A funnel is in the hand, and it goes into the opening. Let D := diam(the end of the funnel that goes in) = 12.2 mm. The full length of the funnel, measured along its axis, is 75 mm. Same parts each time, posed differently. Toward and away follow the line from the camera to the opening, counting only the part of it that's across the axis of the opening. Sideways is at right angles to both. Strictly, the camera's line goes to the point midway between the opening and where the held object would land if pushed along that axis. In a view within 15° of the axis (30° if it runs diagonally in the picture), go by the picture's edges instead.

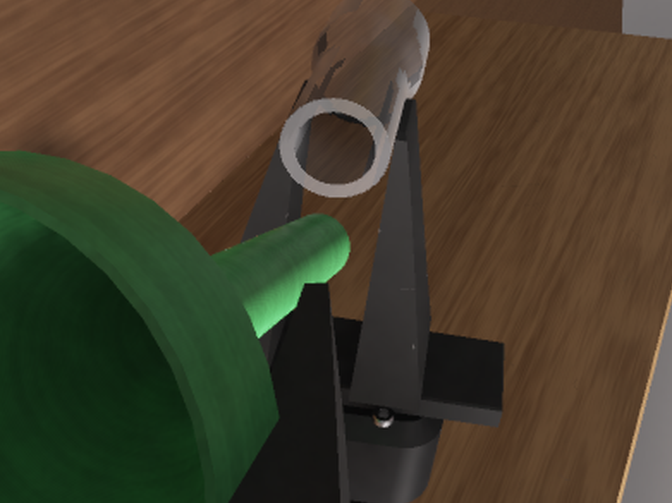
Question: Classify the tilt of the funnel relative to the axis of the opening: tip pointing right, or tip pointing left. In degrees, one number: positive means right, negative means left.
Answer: 16
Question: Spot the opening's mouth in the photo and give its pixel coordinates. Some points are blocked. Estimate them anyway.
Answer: [335, 149]

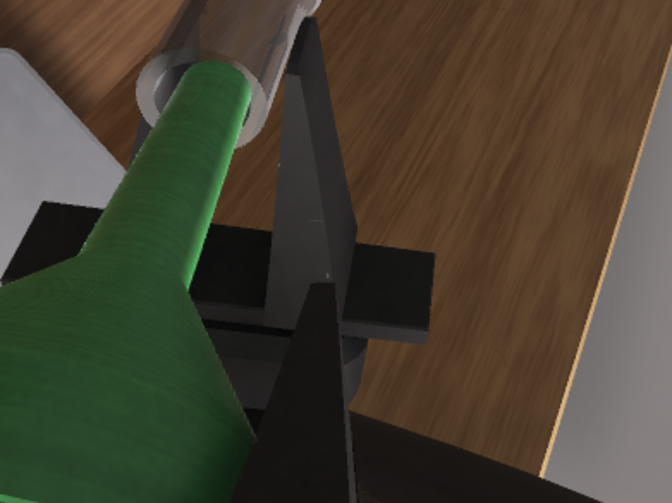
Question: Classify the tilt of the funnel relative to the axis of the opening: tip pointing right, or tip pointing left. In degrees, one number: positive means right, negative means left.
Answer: 0
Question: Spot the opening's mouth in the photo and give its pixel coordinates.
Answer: [202, 102]

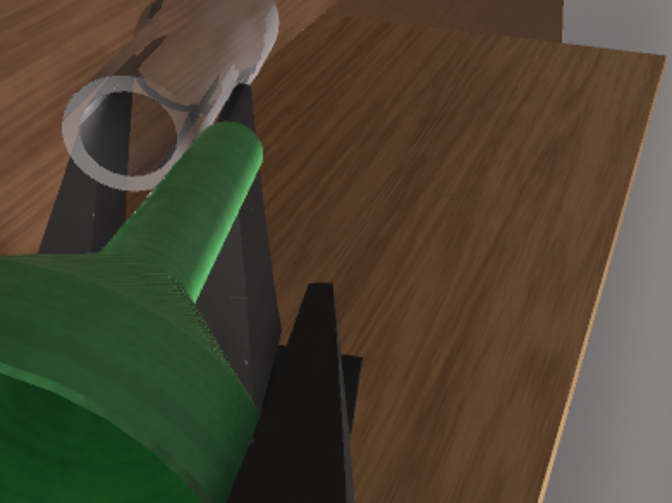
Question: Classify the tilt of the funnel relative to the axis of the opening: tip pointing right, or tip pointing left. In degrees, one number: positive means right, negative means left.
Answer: 3
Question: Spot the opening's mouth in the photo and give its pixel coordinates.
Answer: [128, 134]

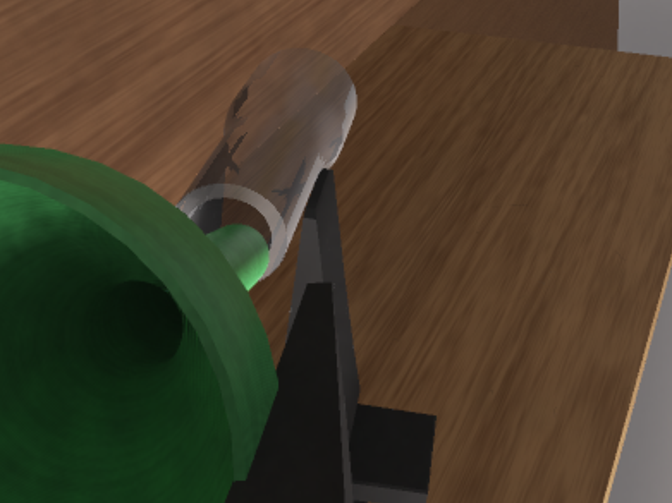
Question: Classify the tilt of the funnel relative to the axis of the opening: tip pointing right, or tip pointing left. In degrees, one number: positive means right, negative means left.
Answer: 10
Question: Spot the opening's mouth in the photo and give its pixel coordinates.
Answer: [228, 235]

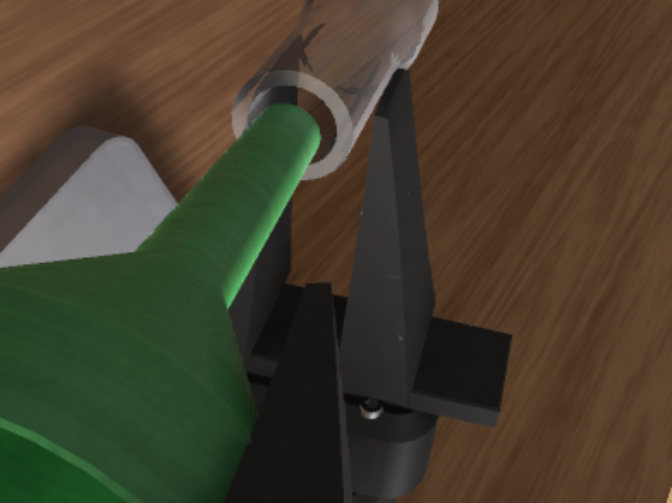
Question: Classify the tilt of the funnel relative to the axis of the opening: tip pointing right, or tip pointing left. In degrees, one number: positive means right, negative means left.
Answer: 0
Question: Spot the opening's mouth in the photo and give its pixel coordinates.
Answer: [292, 126]

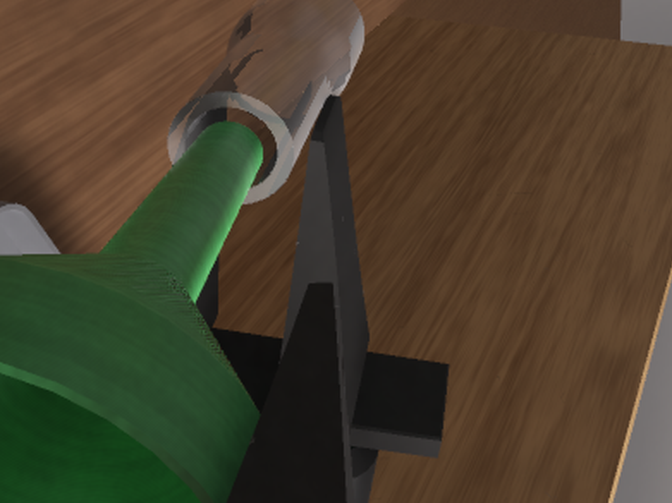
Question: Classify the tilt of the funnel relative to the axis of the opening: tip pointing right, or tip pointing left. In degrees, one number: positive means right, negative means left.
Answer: 0
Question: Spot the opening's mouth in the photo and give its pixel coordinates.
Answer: [231, 149]
